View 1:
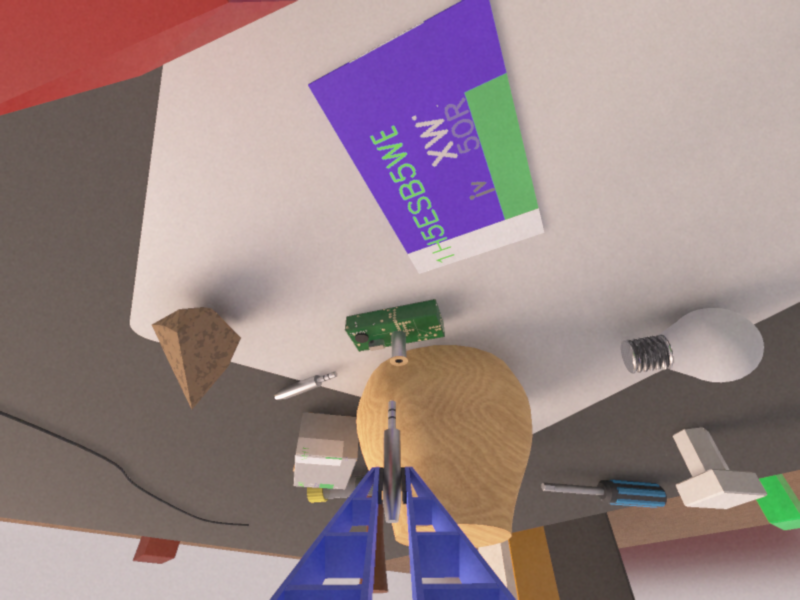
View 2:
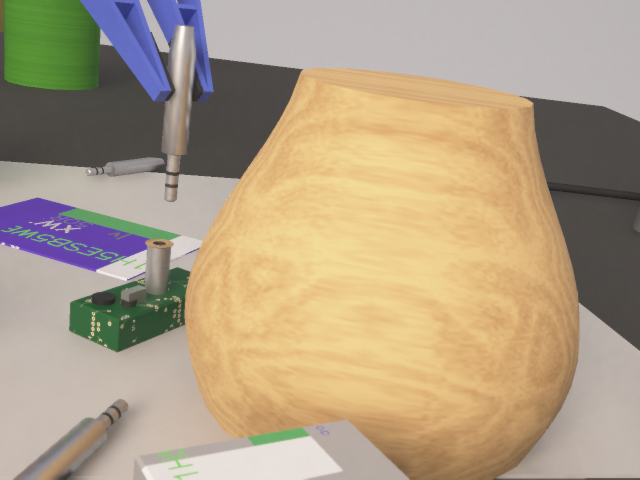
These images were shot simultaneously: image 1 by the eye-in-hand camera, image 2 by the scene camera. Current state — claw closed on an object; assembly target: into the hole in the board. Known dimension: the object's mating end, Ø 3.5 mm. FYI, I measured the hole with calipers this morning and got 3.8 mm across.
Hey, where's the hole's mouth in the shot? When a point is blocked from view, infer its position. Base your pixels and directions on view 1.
(398, 360)
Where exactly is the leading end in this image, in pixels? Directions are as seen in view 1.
(392, 401)
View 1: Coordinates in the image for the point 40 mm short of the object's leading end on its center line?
(392, 497)
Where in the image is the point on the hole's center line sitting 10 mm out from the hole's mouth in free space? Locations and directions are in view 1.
(399, 380)
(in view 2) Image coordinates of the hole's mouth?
(159, 243)
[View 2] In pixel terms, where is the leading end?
(170, 200)
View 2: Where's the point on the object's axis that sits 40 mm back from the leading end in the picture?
(182, 56)
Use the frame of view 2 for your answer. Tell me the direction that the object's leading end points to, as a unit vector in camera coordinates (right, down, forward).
[-0.13, 0.95, 0.29]
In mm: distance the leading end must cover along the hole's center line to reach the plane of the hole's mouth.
16 mm
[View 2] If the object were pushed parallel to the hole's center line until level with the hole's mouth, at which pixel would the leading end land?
(166, 253)
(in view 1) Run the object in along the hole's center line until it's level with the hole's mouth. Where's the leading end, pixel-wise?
(392, 371)
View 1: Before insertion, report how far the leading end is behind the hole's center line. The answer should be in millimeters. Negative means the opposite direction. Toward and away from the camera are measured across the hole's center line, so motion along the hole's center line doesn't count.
9
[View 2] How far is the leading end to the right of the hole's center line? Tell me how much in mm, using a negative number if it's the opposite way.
2
